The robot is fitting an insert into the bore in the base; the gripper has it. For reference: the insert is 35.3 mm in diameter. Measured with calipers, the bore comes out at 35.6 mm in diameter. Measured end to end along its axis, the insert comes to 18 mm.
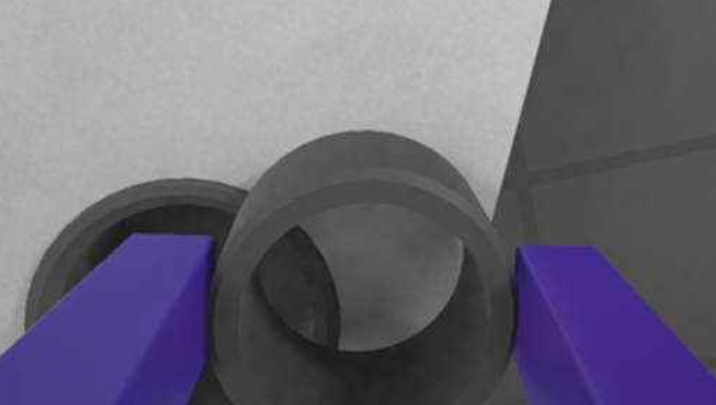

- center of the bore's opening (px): x=183, y=331
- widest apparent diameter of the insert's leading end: 259 px
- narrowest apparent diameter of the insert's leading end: 242 px
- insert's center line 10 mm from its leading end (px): x=364, y=289
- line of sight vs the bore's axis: 32°
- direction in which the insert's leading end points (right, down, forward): [-0.10, -0.14, 0.98]
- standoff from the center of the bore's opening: 1.5 mm
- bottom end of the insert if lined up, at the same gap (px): x=181, y=337
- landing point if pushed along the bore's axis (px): x=362, y=251

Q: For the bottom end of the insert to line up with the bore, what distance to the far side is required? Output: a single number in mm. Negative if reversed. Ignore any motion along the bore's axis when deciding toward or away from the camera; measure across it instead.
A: 17.9

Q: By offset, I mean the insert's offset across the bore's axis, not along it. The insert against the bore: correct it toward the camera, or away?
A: away

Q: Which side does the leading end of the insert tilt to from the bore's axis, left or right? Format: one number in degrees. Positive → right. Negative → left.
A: -2

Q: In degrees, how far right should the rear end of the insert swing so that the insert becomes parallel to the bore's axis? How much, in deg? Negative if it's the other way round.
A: -2
